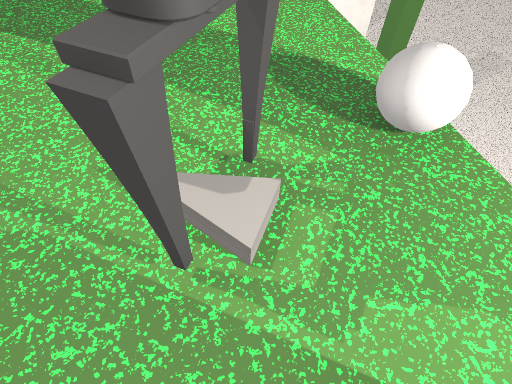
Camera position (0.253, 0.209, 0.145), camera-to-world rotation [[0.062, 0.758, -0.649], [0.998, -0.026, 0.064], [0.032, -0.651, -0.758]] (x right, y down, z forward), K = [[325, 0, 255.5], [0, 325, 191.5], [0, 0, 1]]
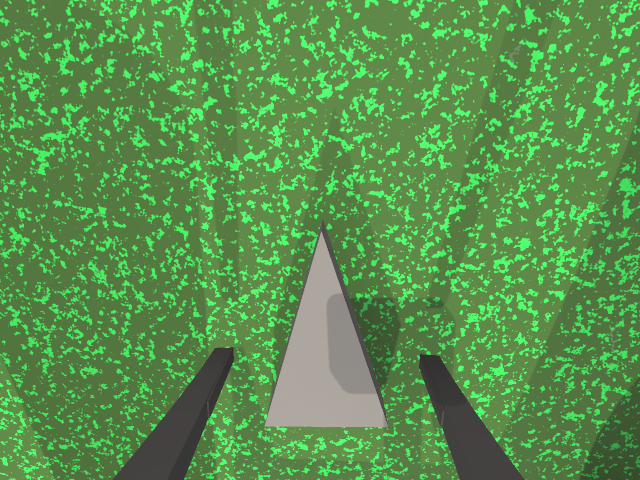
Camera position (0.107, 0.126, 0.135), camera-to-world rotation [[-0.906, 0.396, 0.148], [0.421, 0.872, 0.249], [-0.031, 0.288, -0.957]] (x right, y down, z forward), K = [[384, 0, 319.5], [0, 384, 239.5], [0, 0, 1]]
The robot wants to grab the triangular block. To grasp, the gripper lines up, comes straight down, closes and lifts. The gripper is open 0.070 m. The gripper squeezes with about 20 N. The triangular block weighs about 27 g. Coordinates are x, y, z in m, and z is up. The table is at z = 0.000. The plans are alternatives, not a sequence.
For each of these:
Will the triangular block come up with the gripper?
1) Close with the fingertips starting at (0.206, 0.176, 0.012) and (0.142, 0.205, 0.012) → No.
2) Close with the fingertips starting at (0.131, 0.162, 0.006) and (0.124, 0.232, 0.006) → No.
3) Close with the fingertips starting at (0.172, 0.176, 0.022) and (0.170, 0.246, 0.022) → No.
